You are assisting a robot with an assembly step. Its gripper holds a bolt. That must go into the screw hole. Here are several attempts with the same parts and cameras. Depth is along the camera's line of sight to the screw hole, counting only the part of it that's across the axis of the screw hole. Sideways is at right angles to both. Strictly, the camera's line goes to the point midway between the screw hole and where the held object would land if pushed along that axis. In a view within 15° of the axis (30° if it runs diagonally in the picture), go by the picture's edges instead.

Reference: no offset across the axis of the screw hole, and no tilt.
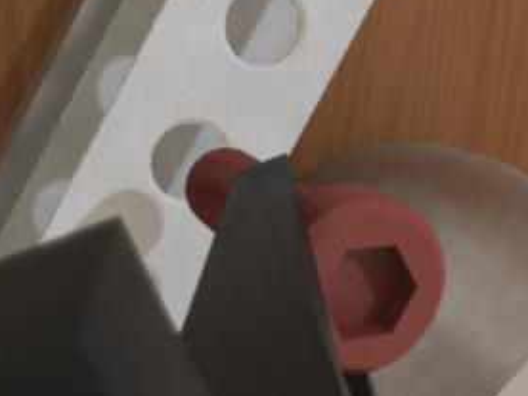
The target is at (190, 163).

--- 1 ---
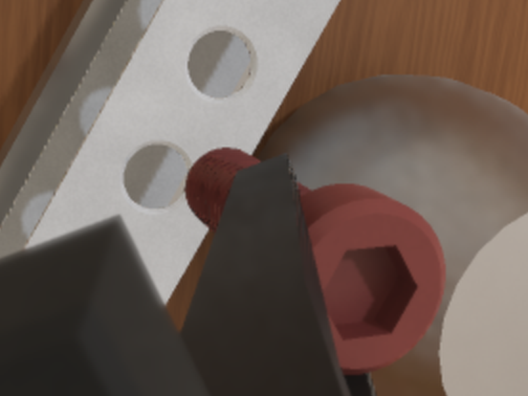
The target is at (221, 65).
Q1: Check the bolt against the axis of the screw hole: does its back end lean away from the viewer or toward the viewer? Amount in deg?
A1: 0°
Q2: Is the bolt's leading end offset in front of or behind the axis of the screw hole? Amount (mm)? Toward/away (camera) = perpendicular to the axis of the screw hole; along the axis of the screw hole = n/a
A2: 9.3 mm in front
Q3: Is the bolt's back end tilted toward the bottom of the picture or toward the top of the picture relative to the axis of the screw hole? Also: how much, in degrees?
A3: 0°
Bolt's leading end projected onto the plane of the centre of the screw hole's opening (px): (148, 132)

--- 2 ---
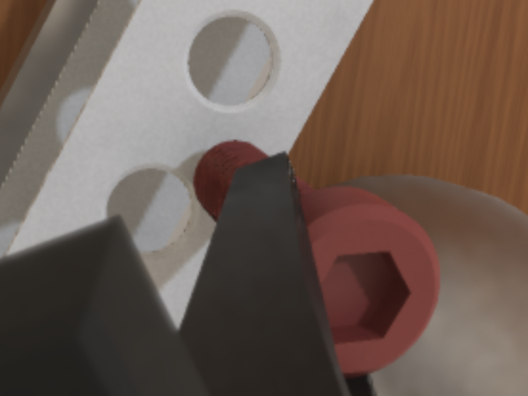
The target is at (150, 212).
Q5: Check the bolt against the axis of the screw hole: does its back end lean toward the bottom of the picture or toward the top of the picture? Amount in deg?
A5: 1° down
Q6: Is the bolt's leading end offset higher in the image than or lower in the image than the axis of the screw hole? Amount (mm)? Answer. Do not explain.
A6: 6.5 mm higher
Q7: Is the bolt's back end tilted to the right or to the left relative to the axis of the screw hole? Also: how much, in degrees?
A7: 2° left
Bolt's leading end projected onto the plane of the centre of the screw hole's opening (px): (224, 173)

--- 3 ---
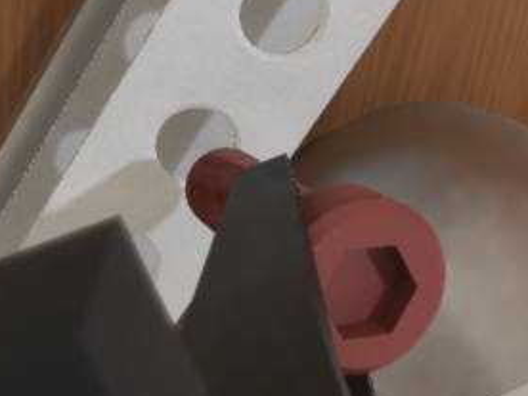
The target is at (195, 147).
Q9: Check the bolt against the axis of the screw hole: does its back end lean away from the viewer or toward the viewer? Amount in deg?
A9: 9° toward
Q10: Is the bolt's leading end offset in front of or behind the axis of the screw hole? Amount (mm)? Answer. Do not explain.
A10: 0.1 mm in front
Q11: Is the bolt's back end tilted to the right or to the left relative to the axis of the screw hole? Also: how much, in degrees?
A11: 12° right
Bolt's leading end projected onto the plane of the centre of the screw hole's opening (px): (206, 143)

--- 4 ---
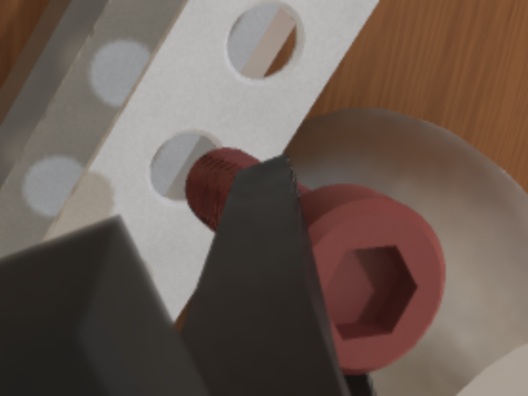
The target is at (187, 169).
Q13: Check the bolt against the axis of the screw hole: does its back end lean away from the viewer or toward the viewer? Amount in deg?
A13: 12° toward
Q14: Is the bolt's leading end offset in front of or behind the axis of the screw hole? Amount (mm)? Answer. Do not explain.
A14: 11.0 mm in front
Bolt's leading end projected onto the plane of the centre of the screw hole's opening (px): (169, 127)

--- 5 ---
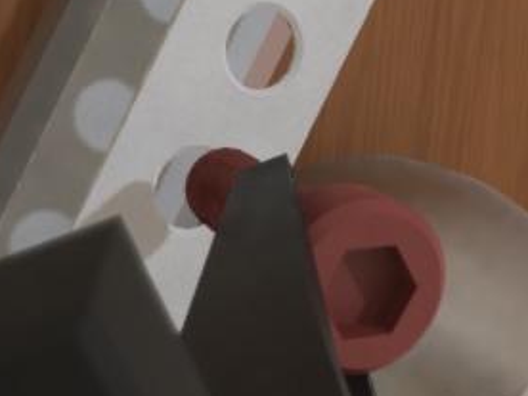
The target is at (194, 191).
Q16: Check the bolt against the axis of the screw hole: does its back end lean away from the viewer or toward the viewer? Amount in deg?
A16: 9° toward
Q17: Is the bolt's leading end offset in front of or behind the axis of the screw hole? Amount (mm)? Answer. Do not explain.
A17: 3.8 mm in front
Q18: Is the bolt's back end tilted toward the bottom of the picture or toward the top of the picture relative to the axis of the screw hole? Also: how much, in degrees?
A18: 5° down
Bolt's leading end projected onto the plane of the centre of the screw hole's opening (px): (186, 170)

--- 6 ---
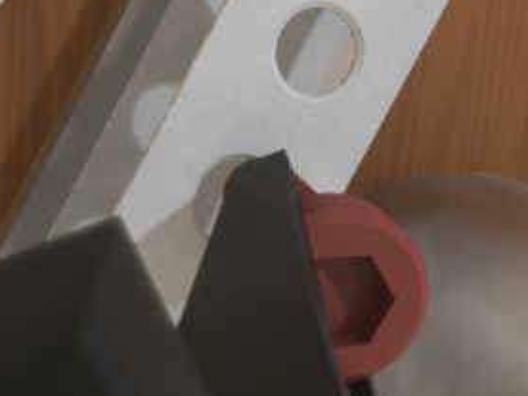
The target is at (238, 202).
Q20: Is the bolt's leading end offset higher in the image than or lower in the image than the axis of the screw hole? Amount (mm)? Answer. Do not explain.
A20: 1.5 mm higher
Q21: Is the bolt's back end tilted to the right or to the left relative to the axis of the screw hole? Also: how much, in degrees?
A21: 10° left
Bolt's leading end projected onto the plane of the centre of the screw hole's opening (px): (258, 193)

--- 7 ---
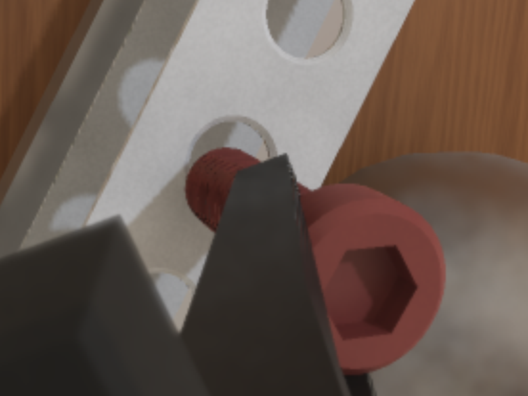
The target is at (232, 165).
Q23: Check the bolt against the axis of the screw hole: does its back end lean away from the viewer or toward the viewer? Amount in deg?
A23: 1° toward
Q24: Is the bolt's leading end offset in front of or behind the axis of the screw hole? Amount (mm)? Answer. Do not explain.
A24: 1.1 mm in front
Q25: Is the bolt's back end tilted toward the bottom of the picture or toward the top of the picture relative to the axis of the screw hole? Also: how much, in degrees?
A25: 4° down
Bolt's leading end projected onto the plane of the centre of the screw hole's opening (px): (218, 184)
